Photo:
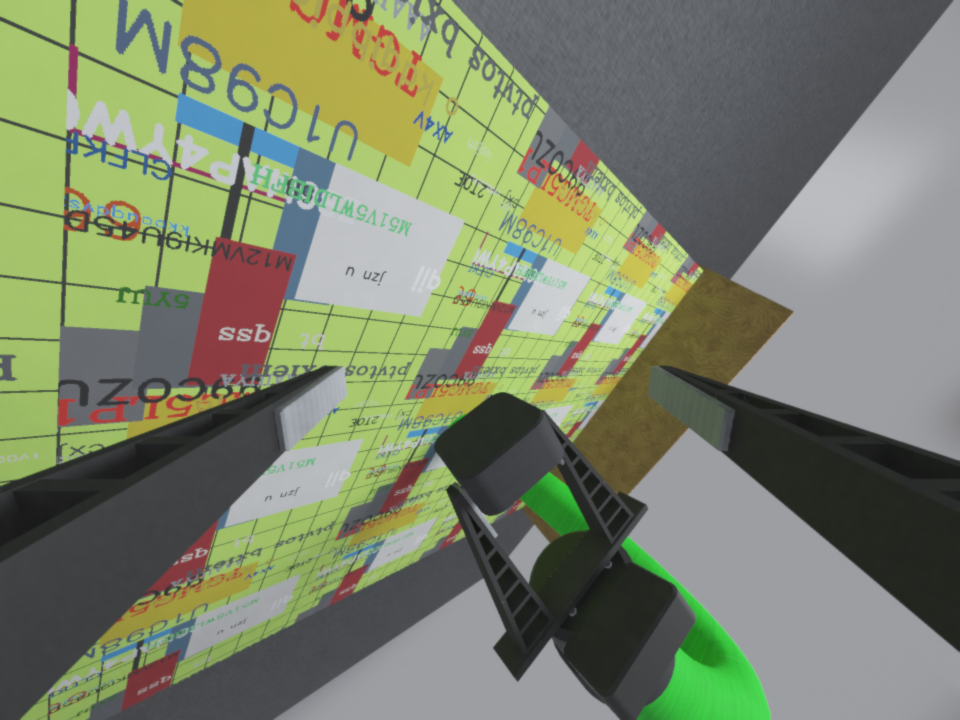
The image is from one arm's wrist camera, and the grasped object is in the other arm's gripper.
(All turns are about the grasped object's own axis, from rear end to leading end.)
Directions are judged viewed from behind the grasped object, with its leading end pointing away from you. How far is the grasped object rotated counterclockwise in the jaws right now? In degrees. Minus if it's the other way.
+7
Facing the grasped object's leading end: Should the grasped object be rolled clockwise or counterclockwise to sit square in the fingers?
counterclockwise
